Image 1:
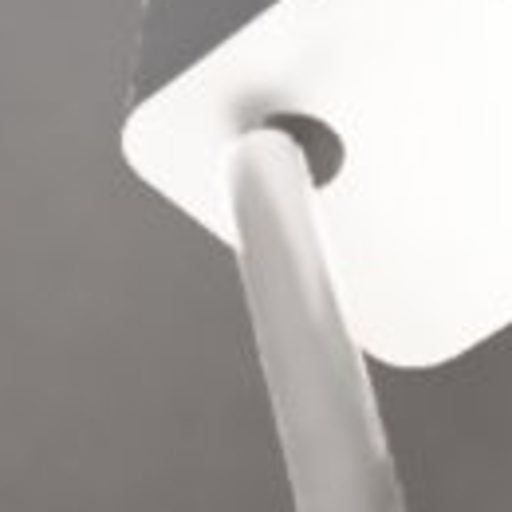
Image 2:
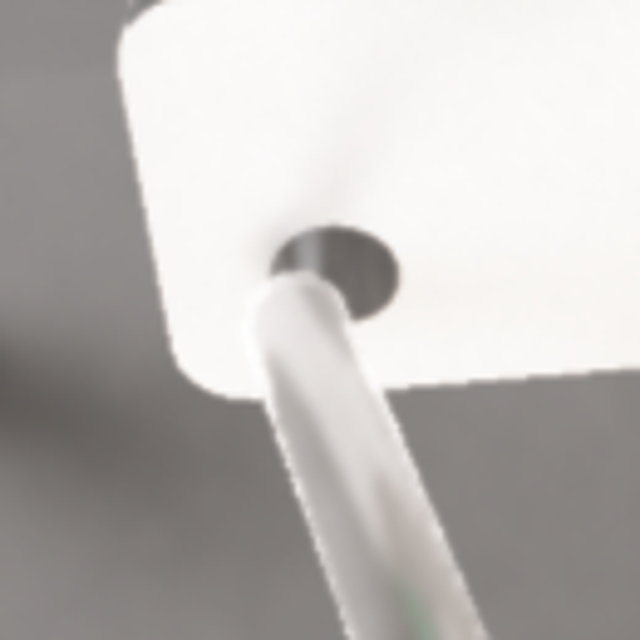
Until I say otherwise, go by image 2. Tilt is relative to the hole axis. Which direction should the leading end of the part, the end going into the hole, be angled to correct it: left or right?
right
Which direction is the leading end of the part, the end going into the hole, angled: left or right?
left
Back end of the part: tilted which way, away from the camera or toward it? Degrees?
Toward the camera, 5.9°
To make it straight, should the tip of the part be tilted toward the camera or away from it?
The tip should be tilted 5.9° toward the camera.
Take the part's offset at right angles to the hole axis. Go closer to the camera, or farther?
Closer.
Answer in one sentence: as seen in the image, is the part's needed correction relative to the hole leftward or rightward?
Its needed correction is rightward.
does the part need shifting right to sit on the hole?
yes
